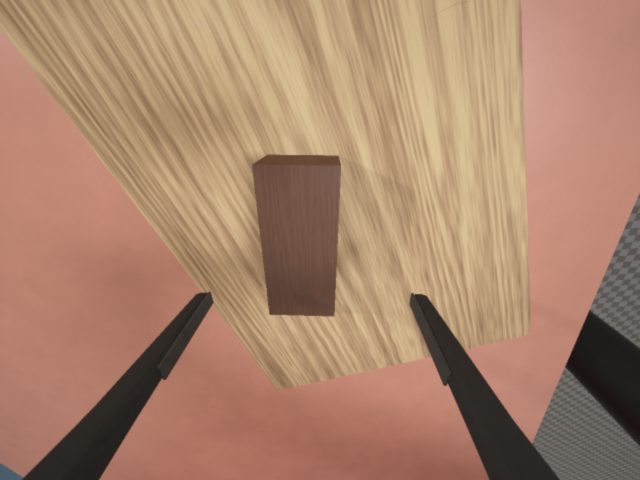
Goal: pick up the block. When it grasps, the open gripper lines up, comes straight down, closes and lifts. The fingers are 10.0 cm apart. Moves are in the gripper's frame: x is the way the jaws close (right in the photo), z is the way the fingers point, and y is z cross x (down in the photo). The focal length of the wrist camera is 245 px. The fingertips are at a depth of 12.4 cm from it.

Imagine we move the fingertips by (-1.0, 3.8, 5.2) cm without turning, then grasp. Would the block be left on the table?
No.

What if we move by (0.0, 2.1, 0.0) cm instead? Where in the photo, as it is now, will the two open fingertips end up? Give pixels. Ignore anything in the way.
(220, 327) and (404, 329)

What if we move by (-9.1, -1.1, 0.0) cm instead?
(32, 278) and (226, 279)

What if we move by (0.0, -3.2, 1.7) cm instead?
(213, 225) and (409, 225)

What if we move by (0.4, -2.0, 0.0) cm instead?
(212, 264) and (425, 264)

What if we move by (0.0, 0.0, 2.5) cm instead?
(230, 269) and (397, 270)

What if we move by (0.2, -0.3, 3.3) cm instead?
(236, 258) and (397, 258)

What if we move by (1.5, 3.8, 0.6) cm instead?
(255, 340) and (423, 342)

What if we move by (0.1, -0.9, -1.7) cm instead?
(195, 306) and (427, 308)
